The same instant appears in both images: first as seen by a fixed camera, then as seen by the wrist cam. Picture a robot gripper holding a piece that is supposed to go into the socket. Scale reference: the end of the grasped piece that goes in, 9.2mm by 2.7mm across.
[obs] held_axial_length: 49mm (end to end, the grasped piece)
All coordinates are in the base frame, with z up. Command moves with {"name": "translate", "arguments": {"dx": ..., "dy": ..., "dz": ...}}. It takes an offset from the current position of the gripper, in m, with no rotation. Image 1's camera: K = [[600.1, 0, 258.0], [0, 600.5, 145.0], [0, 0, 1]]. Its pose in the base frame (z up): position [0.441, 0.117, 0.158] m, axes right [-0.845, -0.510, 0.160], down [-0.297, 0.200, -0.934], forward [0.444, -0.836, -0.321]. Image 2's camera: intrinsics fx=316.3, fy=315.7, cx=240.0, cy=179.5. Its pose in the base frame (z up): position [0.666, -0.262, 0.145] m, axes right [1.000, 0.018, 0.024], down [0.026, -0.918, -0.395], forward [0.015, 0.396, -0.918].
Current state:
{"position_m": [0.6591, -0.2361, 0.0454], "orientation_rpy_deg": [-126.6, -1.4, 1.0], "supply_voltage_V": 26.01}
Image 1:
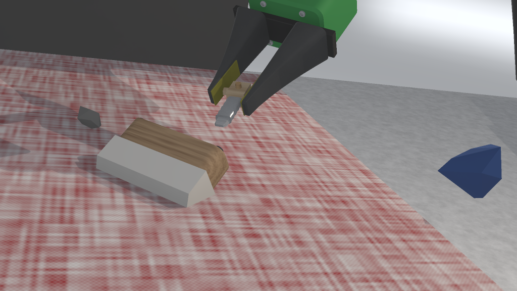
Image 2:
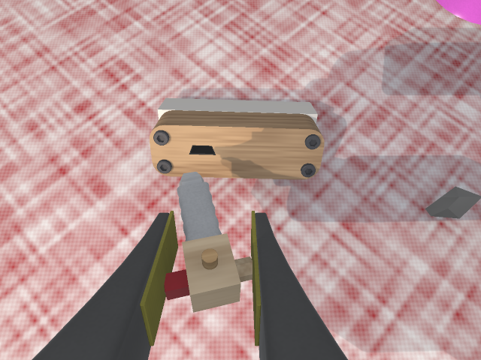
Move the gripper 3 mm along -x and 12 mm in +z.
{"name": "translate", "arguments": {"dx": -0.0030, "dy": 0.0000, "dz": 0.0120}}
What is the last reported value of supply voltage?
26.01 V
